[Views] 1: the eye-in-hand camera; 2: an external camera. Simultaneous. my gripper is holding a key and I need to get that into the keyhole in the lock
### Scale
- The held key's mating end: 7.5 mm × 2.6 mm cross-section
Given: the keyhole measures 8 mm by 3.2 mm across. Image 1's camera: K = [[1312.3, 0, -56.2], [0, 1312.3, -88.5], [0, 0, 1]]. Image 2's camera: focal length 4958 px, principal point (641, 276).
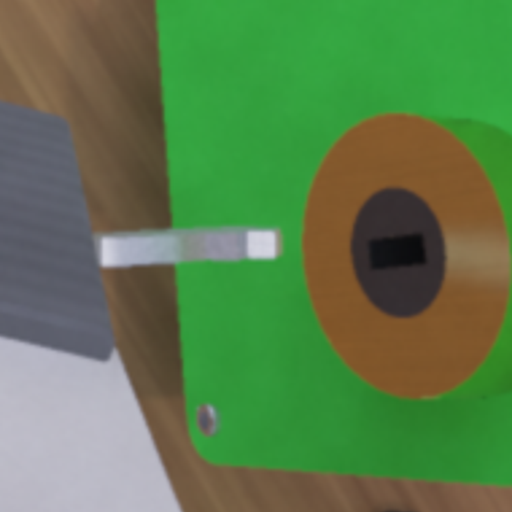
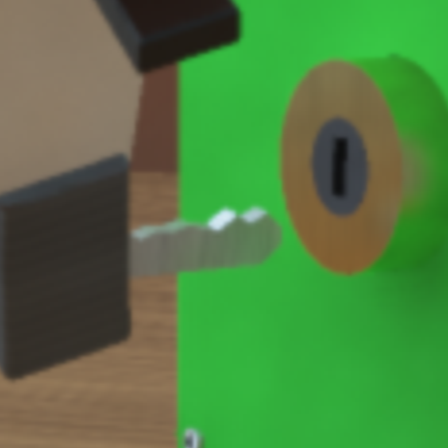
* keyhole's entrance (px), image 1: (396, 251)
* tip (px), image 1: (274, 240)
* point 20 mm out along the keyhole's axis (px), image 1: (246, 246)
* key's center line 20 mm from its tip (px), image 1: (121, 249)
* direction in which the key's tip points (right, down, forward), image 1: [0.89, 0.07, 0.45]
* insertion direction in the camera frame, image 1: [0.89, 0.14, 0.43]
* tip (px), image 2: (275, 233)
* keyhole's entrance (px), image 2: (339, 167)
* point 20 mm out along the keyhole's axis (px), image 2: (213, 175)
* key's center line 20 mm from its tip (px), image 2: (154, 245)
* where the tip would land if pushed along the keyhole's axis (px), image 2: (331, 229)
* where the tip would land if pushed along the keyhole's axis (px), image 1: (337, 242)

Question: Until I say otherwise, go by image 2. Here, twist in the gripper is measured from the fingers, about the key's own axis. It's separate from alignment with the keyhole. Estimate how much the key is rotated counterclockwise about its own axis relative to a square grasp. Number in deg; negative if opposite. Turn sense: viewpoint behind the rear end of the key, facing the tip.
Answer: +29

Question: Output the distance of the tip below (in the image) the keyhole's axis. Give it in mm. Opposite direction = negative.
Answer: +8.3

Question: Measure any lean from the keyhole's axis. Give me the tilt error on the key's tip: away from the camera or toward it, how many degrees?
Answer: Away from the camera, 4°

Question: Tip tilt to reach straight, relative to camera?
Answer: 4° toward the camera.

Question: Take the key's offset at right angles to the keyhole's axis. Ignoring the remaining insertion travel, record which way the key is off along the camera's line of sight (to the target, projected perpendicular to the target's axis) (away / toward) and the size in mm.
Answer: Away, 3.1 mm

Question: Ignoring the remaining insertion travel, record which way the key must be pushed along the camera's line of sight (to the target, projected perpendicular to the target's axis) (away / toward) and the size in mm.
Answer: Toward, 3.1 mm

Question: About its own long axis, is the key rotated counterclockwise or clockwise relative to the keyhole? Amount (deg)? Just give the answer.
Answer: clockwise, 10 degrees

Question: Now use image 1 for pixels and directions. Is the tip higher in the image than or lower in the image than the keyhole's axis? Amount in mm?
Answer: higher, 0.8 mm

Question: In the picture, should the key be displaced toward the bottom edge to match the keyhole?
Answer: Yes

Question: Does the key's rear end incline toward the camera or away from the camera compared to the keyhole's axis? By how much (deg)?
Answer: 0 degrees

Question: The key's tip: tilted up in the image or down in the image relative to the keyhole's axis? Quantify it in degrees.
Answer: up, 4 degrees

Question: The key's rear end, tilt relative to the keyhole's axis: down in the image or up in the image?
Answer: down
